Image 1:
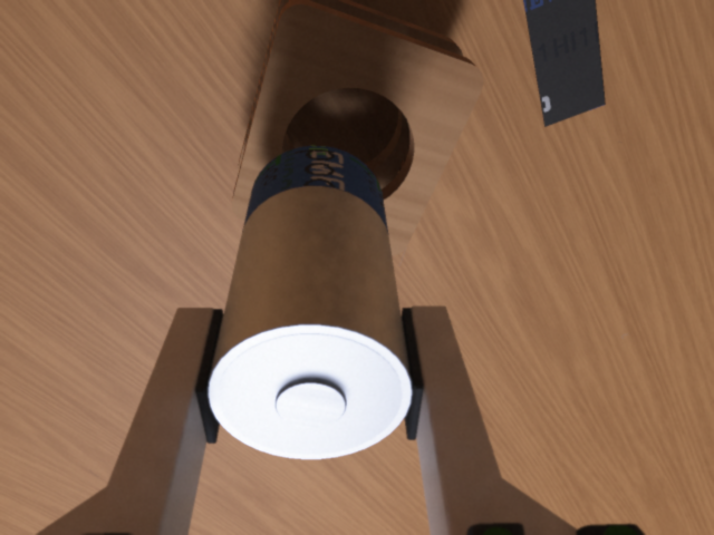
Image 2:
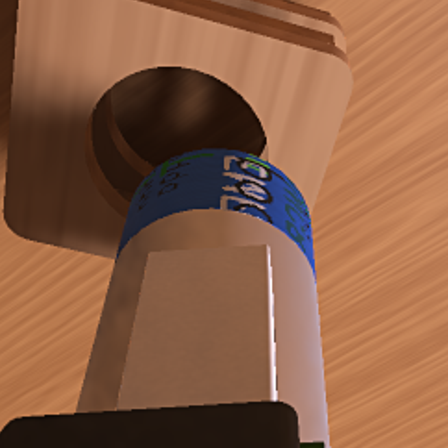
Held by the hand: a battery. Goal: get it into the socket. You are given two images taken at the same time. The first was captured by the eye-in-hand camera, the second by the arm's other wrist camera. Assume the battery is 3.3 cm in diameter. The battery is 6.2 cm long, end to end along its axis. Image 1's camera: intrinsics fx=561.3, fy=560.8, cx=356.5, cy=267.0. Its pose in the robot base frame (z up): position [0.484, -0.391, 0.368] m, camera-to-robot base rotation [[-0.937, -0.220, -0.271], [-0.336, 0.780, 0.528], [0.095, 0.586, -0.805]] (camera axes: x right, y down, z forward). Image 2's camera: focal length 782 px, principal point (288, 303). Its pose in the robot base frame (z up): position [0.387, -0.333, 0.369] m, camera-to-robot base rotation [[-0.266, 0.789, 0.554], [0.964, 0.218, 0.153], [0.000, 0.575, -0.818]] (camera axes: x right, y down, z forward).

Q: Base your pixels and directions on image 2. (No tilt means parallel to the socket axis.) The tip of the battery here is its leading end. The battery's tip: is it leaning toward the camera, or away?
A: toward
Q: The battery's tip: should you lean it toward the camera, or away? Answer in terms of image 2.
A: away
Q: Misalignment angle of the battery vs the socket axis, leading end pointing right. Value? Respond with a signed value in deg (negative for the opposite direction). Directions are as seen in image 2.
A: -2
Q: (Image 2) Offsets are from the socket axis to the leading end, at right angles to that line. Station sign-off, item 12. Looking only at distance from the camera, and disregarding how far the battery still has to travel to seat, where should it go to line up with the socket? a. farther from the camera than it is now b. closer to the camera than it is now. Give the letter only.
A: b
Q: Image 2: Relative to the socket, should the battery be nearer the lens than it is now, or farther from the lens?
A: Nearer
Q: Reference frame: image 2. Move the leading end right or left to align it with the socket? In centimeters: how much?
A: Left, 1.0 cm
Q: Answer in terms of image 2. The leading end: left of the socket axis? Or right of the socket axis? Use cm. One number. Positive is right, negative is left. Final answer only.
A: +1.0
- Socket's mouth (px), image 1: (348, 153)
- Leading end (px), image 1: (317, 206)
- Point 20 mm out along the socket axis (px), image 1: (356, 190)
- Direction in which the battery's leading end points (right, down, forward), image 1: [-0.04, -0.60, 0.80]
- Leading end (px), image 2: (220, 230)
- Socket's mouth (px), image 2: (177, 157)
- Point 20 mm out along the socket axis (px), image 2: (163, 208)
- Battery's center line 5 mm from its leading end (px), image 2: (218, 246)
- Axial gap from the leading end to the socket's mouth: 1.3 cm
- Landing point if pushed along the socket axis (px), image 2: (224, 197)
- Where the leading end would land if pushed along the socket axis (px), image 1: (315, 182)
